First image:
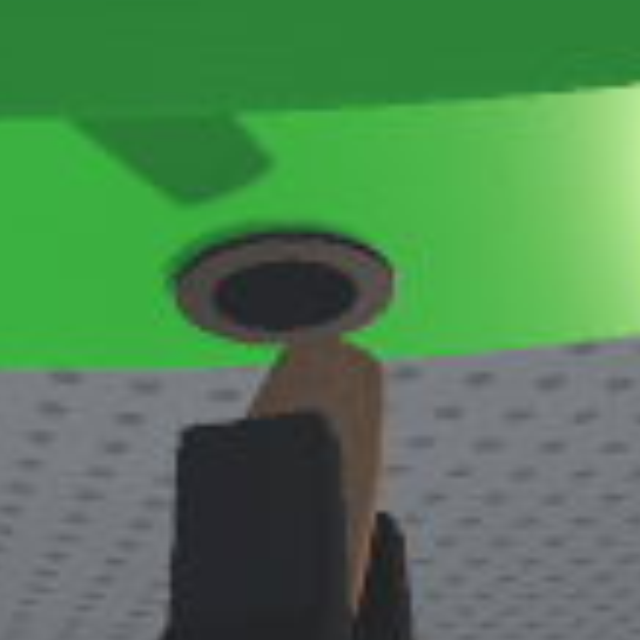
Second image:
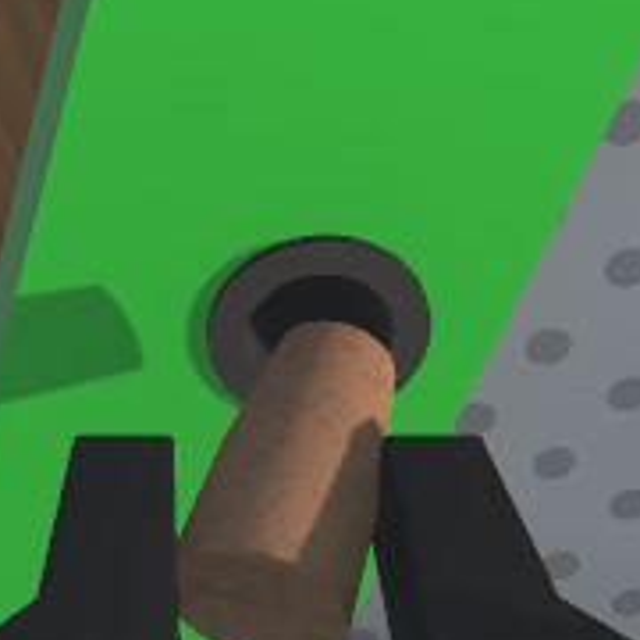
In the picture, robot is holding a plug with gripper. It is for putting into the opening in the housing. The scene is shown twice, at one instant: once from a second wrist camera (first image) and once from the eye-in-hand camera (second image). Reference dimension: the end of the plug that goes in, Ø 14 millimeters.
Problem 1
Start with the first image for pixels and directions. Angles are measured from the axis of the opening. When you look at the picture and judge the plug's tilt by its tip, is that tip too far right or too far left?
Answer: The tip is too far right.
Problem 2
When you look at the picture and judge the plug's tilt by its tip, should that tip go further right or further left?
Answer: The tip should go further left.
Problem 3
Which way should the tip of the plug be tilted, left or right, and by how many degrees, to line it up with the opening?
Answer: Left, 14 degrees
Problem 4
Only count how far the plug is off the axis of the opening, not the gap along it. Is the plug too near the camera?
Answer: Yes
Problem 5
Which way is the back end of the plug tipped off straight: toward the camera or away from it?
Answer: The back end is tipped toward the camera.
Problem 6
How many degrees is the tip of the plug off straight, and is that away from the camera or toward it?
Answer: 17°, away from the camera
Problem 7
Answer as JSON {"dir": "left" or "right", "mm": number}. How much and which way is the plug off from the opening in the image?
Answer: {"dir": "right", "mm": 3.9}
